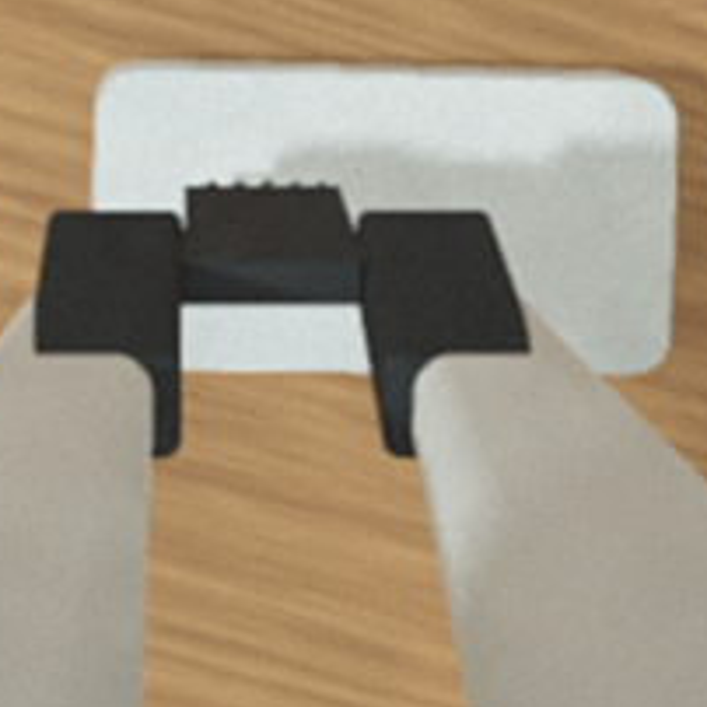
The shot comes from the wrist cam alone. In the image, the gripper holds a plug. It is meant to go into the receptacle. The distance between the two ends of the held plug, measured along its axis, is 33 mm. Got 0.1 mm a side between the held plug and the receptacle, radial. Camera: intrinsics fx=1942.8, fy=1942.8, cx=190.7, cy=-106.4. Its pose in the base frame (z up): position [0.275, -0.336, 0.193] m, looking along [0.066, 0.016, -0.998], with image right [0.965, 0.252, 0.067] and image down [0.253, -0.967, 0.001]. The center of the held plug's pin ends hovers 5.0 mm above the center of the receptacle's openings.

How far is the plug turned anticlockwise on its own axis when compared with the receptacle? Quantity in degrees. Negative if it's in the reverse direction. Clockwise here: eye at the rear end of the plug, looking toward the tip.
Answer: 2

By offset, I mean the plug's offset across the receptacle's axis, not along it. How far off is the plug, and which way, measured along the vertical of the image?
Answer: 0.7 mm toward the top

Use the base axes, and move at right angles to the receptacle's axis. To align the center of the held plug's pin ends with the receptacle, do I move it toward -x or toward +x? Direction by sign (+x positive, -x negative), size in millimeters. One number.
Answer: 1.5

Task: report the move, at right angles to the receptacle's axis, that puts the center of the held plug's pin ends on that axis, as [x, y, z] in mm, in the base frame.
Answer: [1.5, -0.3, 0.0]

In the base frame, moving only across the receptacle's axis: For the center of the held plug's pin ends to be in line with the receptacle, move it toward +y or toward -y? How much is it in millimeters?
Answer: -y, 0.3 mm

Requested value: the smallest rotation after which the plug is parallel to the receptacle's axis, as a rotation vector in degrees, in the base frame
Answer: [-5, 3, 0]

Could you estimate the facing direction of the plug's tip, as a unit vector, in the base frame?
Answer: [0.05, 0.08, -1.00]

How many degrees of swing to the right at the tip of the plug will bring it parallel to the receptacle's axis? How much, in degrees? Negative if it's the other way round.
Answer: -4

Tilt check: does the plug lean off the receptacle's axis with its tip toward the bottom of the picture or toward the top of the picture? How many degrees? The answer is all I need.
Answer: up, 4°

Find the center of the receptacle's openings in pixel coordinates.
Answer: (267, 186)

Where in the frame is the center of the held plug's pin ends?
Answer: (258, 186)

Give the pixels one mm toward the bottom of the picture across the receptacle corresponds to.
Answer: 10.6

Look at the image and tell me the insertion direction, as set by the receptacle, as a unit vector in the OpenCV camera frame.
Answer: [-0.07, 0.00, 1.00]

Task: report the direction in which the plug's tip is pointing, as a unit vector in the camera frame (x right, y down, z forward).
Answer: [0.00, -0.07, 1.00]

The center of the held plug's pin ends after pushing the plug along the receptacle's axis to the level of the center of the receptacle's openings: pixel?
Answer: (253, 178)

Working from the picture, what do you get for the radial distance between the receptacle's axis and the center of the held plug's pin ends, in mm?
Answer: 1.6 mm
